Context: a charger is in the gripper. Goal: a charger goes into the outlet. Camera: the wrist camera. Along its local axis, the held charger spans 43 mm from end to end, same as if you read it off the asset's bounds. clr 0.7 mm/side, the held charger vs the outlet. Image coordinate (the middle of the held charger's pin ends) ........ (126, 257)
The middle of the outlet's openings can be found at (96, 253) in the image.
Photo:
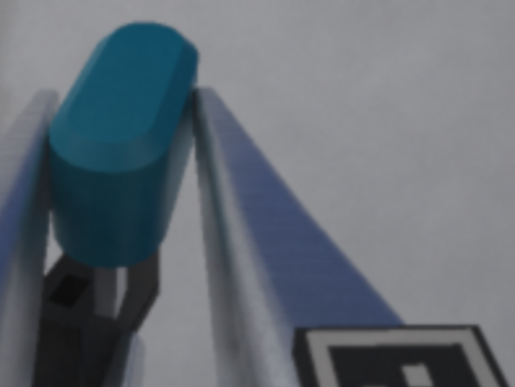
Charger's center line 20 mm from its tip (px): (128, 179)
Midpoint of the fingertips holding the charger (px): (126, 104)
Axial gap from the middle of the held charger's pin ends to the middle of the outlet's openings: 2 mm
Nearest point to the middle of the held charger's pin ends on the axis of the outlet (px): (95, 244)
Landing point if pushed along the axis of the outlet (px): (126, 266)
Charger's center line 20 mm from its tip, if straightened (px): (123, 170)
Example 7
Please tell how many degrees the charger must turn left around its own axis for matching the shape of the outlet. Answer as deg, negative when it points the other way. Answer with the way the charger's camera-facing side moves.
10
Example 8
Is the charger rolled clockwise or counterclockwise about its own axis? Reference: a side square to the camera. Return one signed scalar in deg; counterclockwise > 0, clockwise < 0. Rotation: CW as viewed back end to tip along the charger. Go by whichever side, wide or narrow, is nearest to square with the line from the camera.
-14
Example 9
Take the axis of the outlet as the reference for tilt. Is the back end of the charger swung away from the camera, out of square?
No
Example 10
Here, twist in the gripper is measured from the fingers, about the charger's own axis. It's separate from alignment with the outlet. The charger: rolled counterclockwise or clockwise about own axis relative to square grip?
Clockwise
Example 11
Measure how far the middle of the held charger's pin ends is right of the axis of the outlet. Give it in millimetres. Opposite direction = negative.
6
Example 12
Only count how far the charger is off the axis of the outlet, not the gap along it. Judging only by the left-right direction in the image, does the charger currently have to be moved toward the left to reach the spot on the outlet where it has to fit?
Yes
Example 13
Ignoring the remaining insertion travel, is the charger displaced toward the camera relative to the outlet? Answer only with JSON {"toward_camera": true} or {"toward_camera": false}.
{"toward_camera": true}
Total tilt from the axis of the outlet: 8°
